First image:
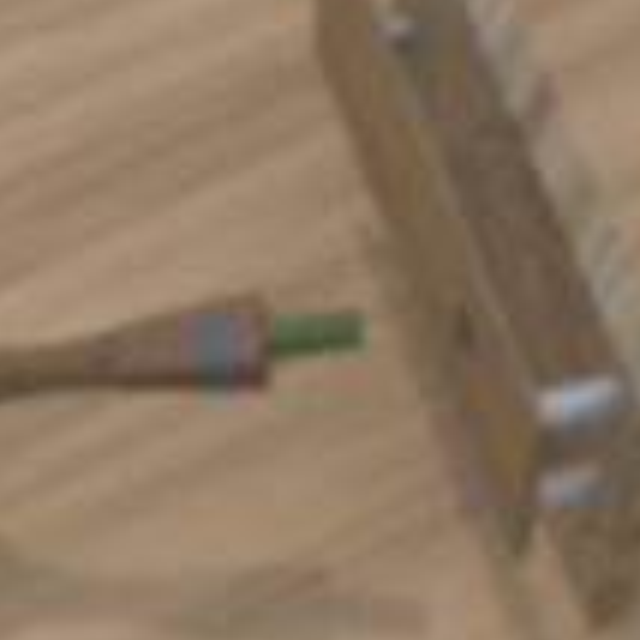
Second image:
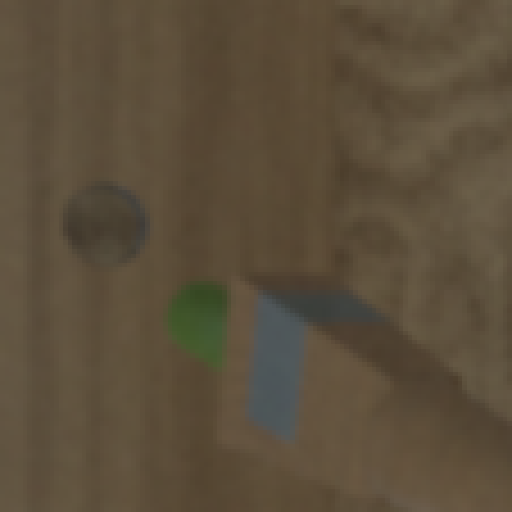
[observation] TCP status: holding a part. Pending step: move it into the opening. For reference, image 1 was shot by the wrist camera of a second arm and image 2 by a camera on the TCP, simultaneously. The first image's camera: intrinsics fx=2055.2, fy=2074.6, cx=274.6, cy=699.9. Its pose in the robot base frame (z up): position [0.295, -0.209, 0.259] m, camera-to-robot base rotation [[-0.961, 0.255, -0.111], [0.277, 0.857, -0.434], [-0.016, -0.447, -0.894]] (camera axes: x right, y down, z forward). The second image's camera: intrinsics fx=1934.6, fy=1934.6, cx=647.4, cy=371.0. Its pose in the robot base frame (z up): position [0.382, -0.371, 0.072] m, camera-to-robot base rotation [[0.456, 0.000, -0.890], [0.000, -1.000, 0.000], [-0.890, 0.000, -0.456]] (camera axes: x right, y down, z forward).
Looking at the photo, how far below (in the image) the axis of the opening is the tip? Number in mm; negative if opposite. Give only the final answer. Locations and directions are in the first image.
-3.4
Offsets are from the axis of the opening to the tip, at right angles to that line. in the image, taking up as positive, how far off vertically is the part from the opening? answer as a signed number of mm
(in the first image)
+3.4 mm
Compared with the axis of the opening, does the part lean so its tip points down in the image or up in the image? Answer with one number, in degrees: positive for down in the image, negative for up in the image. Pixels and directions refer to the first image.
6
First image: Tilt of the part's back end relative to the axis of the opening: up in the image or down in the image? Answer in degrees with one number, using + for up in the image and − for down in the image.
6
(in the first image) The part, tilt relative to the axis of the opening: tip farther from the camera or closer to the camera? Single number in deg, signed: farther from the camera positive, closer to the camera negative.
-16
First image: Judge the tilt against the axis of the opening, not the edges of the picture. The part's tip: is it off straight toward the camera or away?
Toward, by 16°.
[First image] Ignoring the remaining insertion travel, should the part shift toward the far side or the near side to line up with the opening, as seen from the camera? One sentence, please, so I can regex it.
It should shift toward the near side.
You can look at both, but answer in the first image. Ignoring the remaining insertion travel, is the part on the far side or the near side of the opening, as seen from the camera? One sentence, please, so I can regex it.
It is on the far side.
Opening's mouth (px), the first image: [464, 329]
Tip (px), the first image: [358, 328]
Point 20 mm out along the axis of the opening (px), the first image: [316, 366]
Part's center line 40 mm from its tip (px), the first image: [67, 366]
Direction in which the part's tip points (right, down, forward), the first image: [0.98, -0.10, -0.15]
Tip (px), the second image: [199, 315]
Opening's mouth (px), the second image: [105, 225]
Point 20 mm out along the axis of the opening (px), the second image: [165, 205]
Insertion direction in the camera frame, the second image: [-0.46, 0.00, 0.89]
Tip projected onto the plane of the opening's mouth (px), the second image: [161, 319]
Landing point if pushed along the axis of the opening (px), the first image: [444, 307]
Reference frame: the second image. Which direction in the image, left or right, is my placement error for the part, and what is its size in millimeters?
Right, 4.4 mm
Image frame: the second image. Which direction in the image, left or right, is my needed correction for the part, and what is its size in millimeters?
Left, 4.4 mm
